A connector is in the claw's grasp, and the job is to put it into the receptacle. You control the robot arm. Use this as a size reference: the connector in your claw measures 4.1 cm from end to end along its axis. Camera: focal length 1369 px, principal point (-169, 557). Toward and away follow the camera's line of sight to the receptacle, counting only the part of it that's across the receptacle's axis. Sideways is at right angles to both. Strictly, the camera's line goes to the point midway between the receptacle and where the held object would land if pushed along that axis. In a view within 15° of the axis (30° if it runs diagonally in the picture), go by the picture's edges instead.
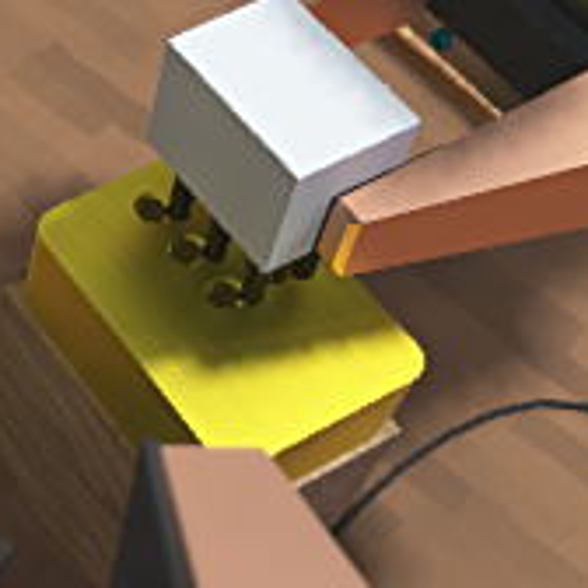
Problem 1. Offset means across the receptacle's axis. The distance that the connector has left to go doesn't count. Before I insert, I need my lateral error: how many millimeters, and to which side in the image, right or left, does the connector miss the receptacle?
5.0 mm, right

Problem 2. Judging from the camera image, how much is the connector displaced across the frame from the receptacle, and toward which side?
5.0 mm toward the right

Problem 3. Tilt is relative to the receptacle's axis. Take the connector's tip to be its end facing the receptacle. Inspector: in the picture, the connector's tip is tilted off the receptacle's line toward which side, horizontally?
Right

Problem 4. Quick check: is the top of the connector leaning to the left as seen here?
Yes.
